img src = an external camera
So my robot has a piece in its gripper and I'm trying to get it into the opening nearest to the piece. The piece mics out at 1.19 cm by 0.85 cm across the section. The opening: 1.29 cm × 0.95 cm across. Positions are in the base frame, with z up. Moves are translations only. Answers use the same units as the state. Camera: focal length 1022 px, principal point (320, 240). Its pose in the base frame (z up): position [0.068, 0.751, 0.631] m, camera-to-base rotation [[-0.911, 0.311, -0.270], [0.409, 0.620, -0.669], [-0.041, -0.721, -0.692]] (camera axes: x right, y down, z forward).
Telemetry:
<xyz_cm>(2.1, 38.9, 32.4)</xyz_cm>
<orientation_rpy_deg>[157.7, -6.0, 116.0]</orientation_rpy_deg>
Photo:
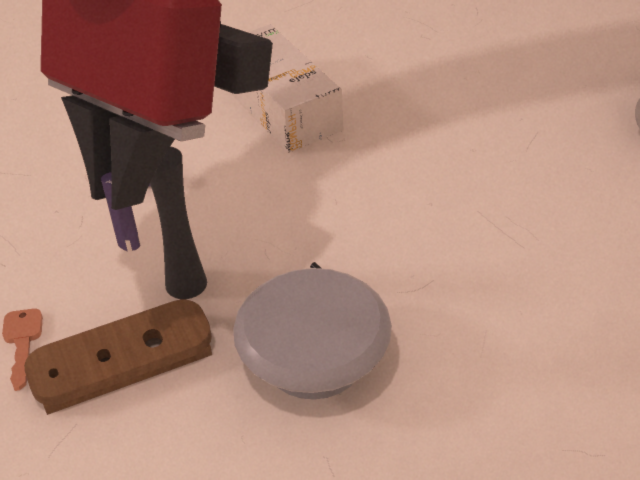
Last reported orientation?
[157.7, -6.0, 116.0]
